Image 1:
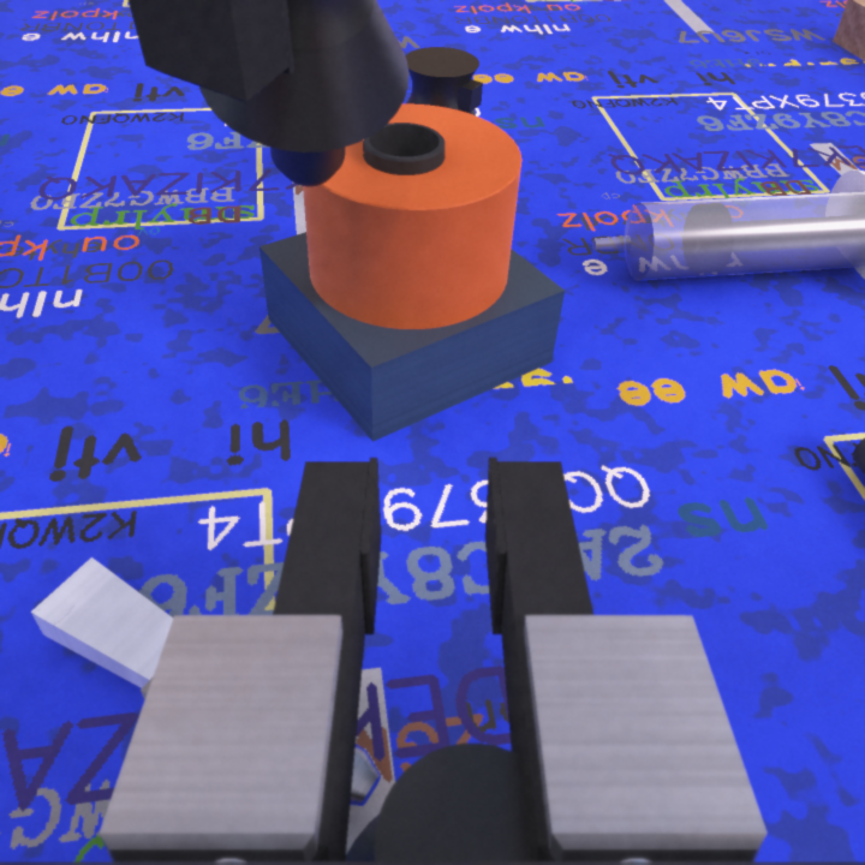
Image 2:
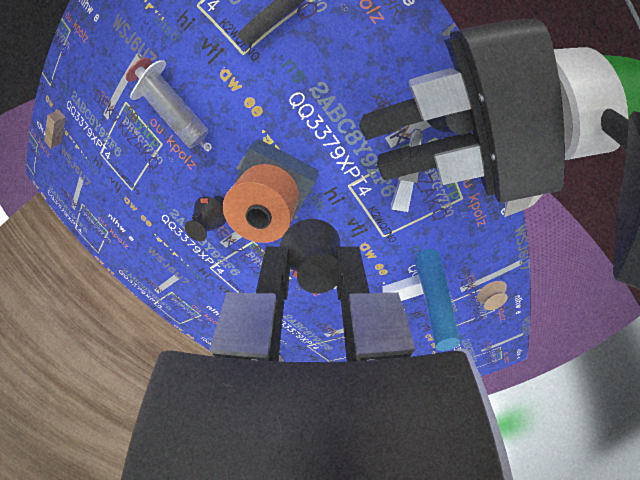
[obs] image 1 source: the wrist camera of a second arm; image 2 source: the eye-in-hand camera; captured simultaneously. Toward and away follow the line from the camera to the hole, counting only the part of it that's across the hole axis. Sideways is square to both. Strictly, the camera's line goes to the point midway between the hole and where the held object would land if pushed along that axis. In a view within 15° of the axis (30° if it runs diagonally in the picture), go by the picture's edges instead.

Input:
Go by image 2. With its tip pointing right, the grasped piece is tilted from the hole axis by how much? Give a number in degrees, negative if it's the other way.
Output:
-11
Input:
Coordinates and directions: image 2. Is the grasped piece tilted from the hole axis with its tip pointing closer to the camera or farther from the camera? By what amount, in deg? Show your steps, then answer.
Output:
Tip at (304, 231)
50 mm back along its center line: (320, 274)
If it were straight, that would be at (288, 293)
The difference has a component of 23.6 px closer to the camera
At about 1.43 px/mm, that's 23.6 / 1.43 = 16.5 mm
Its back end leans asin(16.5 / 50) = 19° that way, so its tip points farther from the camera
Answer: farther, 19°
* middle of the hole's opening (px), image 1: (404, 140)
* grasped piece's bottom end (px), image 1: (308, 165)
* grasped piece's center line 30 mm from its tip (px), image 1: (302, 30)
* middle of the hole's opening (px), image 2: (257, 218)
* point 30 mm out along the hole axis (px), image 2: (242, 246)
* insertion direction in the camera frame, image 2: [0.14, -0.61, 0.78]
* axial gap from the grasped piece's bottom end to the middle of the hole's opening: 8.4 mm
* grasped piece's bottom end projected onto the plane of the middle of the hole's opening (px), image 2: (306, 224)
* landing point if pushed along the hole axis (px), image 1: (311, 205)
